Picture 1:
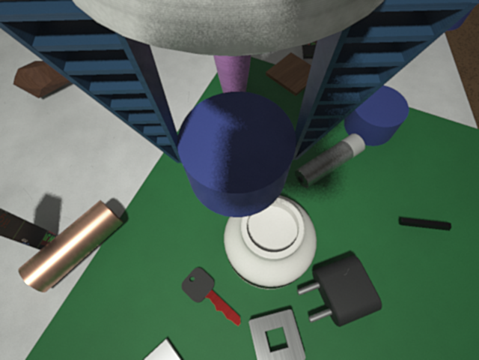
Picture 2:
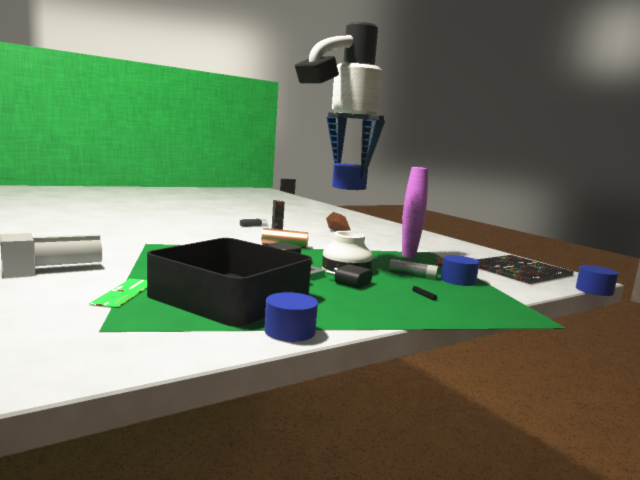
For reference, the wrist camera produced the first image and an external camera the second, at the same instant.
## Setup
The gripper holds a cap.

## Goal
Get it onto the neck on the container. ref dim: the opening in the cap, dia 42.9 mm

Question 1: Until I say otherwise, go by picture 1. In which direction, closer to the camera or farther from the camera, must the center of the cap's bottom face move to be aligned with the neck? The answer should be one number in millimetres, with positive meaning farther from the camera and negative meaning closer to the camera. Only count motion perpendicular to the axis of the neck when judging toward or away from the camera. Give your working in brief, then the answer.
Picture 1: bottom at (237, 171), neck at (272, 226)
Picture 2: bottom at (349, 187), neck at (349, 233)
Let g be the gap along the axis, d the offset away from picture 1's camera, and s the offset to the right in picture 1
s ≈ -21.9 mm
In picture 1 it looks 21.5 mm out along the axis: 0.3 g + 0.94 d + 0.17 s = 21.5
In picture 2 it looks 63.5 mm out along the axis: 0.98 g + 0.11 d - 0.15 s = 63.5
Solving: g = 60.6 mm, d = 7.5 mm
=> -7.5

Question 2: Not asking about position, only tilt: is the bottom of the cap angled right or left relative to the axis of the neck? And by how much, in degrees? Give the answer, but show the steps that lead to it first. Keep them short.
Bottom at (237, 171)
30 mm back along its center line: (236, 138)
If it were straight, that would be at (235, 136)
The difference has a component of 1.7 px right
At about 2.49 px/mm, that's 1.7 / 2.49 = 0.7 mm
Its upper end leans asin(0.7 / 30) = 1° that way, so its bottom points left
=> left, 1°

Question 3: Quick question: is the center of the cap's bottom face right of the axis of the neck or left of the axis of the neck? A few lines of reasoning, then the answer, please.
Bottom at (237, 171), neck at (272, 226)
Gap along the axis ≈ 60.4 mm
Pushed straight on, it lands at (240, 212)
Its miss has a component of 33.0 px left
Scale that way ≈ 1.51 px/mm
Offset = 33.0 / 1.51 = 21.9 mm
=> left

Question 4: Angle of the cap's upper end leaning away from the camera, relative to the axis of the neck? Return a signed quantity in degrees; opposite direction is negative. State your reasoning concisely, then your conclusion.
If it were straight, the cap would be seen about 27° from end-on
It's seen about 26° from end-on
Its upper end leans 27 - 26 = 1° closer to the camera, so its bottom points farther from the camera
=> -1

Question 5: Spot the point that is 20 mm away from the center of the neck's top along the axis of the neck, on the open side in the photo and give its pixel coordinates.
(275, 216)

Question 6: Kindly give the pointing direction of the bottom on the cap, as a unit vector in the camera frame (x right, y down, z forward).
[0.01, 0.41, 0.91]

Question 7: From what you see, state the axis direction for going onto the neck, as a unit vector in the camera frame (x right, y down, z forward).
[0.03, 0.43, 0.90]

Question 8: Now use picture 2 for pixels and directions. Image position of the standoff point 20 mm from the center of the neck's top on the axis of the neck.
(351, 219)

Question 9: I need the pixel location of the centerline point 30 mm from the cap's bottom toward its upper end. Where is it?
(350, 165)

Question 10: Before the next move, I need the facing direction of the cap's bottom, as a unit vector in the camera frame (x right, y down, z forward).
[-0.07, 0.96, 0.26]

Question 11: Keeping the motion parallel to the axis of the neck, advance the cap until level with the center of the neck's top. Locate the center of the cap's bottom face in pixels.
(345, 230)
